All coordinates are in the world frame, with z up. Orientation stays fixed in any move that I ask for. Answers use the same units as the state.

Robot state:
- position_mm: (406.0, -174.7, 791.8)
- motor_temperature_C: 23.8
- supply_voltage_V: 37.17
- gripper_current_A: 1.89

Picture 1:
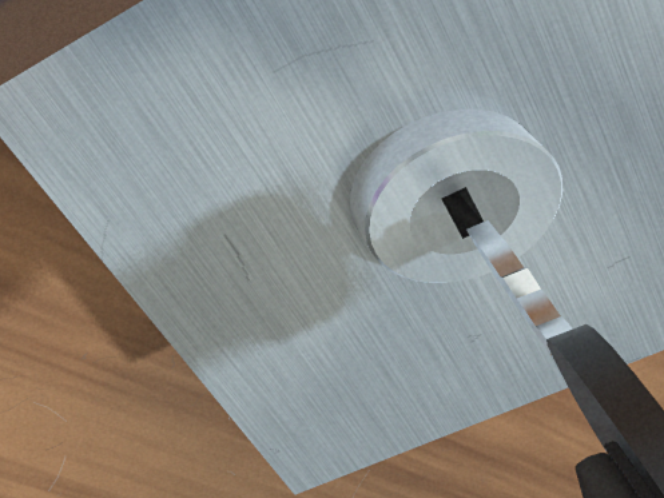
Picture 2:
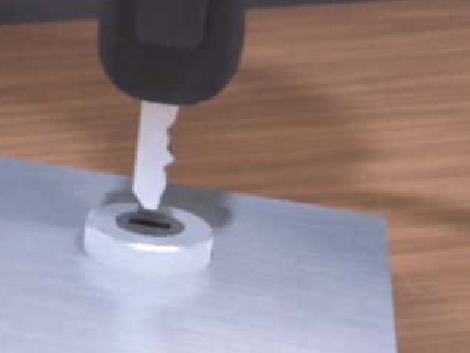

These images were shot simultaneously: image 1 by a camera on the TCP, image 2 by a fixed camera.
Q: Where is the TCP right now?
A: (406.0, -174.7, 791.8)

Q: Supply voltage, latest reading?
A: 37.17 V

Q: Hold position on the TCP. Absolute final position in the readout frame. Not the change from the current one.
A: (406.0, -174.7, 791.8)
